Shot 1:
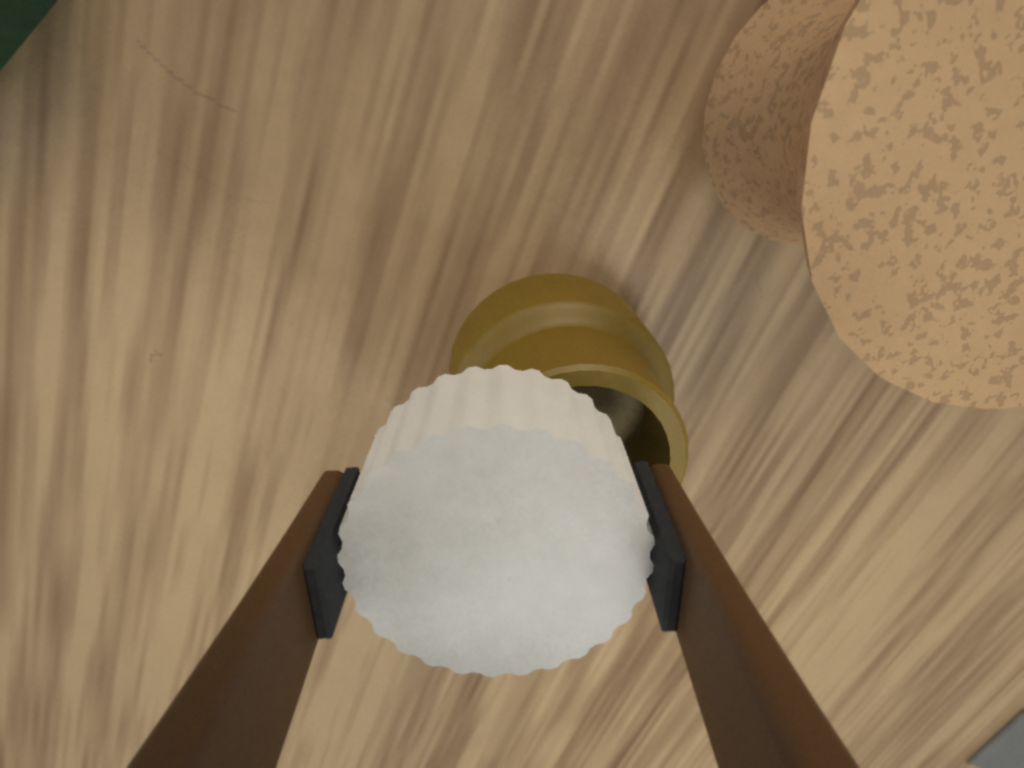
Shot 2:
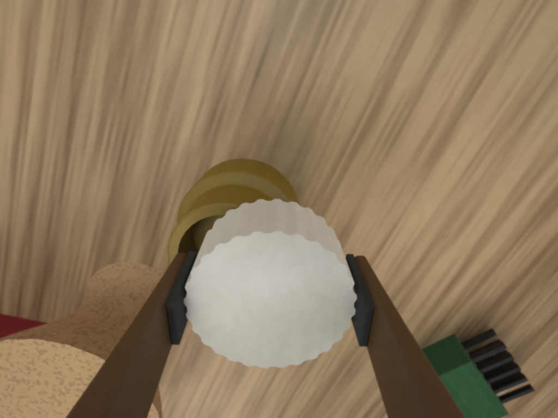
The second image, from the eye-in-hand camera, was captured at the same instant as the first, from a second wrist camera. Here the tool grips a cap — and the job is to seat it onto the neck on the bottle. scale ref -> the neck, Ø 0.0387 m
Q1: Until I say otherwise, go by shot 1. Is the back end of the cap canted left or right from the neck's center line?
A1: left
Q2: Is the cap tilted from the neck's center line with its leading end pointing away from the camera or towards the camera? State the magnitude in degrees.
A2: away, 2°
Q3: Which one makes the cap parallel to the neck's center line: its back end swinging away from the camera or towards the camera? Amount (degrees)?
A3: away, 2°
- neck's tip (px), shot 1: (579, 468)
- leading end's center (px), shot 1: (498, 485)
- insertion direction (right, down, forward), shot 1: [-0.07, -0.43, 0.90]
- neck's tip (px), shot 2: (227, 260)
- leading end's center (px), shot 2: (271, 264)
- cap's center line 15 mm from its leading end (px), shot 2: (270, 295)
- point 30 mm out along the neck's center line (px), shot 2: (202, 327)
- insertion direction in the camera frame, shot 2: [0.04, -0.38, 0.92]
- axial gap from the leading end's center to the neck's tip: 0.002 m
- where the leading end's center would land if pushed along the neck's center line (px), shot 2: (271, 260)
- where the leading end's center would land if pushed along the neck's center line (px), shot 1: (497, 477)
